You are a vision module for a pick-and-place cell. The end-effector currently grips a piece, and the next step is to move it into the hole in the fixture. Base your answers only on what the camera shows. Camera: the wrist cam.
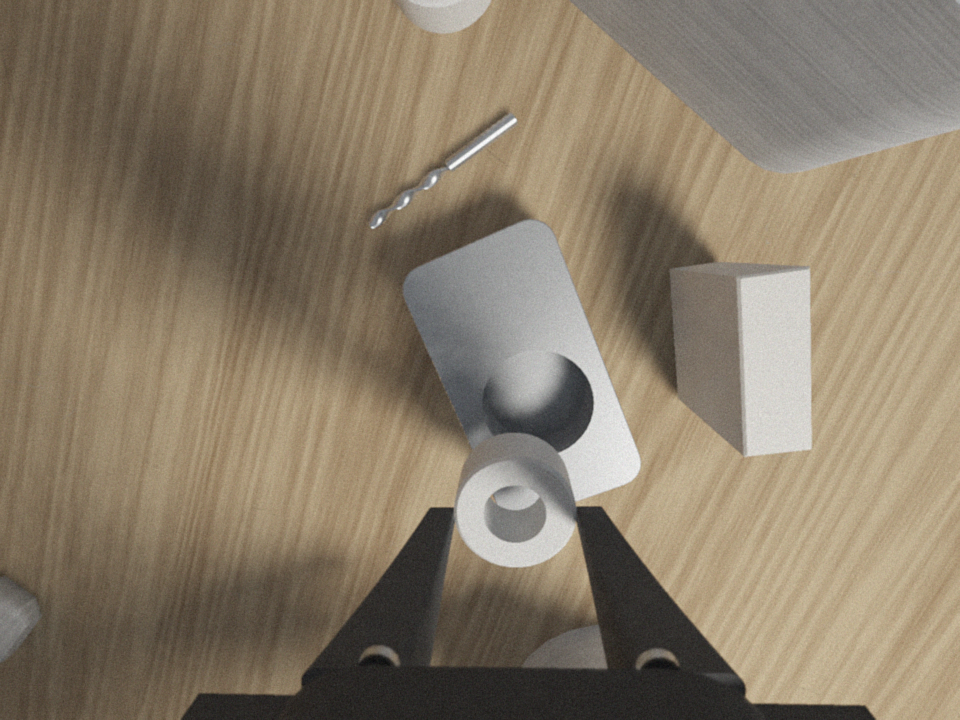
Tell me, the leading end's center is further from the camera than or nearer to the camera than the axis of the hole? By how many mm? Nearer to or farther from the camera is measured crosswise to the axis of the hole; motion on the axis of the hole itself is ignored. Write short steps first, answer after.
Leading end at [514, 484], hole at [537, 404]
Gap along the axis ≈ 11.0 mm
Pushed straight in, it lands at [514, 467]
Its miss has a component of 61.0 px further from the camera
Scale that way ≈ 3.17 px/mm
Offset = 61.0 / 3.17 = 19.2 mm
Final answer: Further, 19.2 mm

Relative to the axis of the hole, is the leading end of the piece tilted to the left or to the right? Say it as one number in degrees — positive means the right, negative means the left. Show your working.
Leading end at [514, 484]
10 mm back along its center line: [514, 502]
If it were straight, that would be at [514, 502]
The difference has a component of 0.0 px to the left
At about 3.84 px/mm, that's 0.0 / 3.84 = 0.0 mm
Its tail end leans asin(0.0 / 10) = 0° that way
Final answer: 0
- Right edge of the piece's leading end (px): [569, 481]
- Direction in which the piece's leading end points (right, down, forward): [0.06, -0.21, 0.98]
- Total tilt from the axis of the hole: 0°
